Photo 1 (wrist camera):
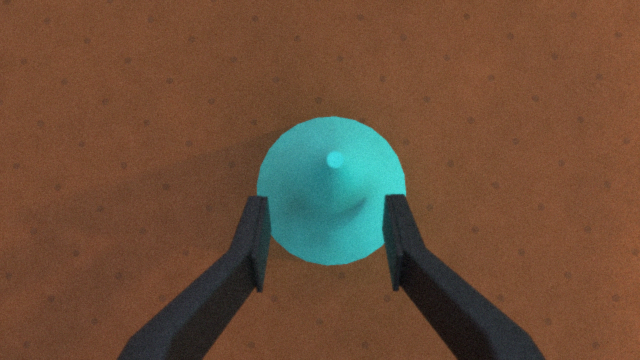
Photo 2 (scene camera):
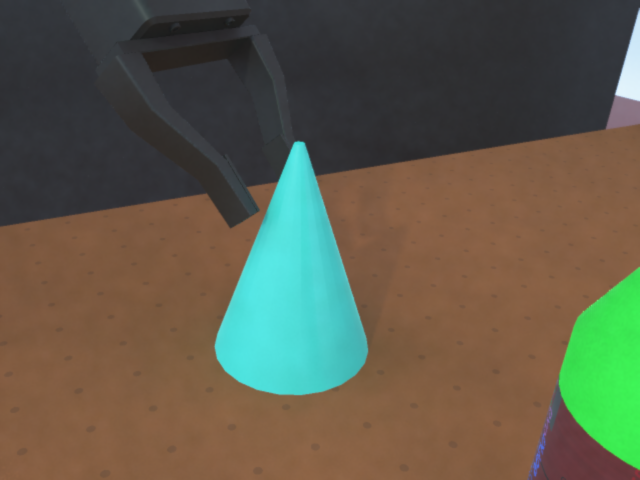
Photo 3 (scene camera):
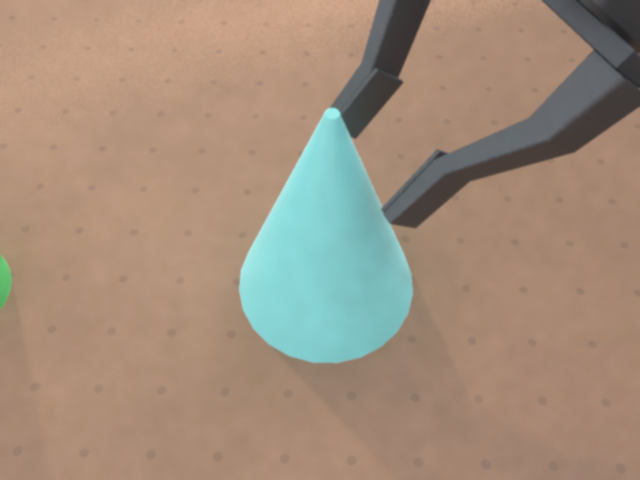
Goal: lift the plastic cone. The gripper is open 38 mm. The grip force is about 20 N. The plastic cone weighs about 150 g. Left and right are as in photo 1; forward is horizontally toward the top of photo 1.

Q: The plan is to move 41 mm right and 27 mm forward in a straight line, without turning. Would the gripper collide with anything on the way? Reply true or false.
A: true
